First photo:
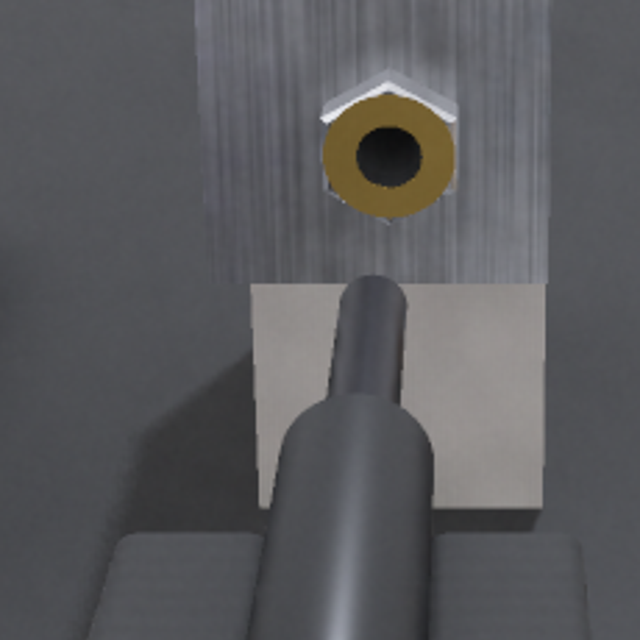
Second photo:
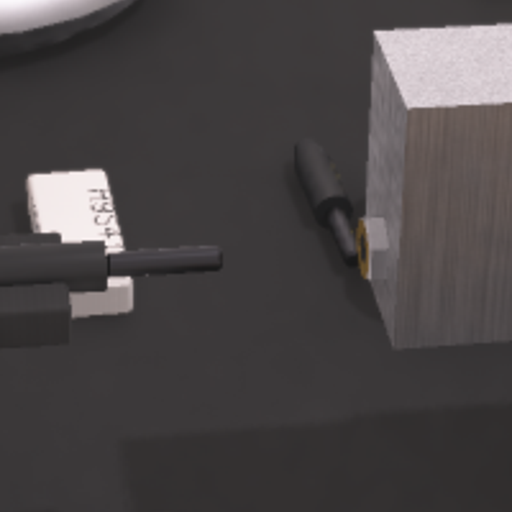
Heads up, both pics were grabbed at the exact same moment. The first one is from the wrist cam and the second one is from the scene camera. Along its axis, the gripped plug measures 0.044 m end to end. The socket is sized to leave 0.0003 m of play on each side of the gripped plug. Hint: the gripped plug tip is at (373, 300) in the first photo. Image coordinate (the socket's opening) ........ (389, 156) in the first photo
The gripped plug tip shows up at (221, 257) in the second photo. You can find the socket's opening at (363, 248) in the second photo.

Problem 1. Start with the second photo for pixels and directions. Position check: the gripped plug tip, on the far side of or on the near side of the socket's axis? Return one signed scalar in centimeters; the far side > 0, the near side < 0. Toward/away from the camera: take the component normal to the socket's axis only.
0.0
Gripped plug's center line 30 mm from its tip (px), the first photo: (341, 606)
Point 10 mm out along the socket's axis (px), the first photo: (382, 215)
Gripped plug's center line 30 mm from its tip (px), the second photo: (27, 270)
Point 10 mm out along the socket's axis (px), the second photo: (300, 252)
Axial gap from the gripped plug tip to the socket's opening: 2.2 cm
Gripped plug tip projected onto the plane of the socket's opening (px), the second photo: (363, 248)
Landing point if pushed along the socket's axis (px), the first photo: (389, 156)
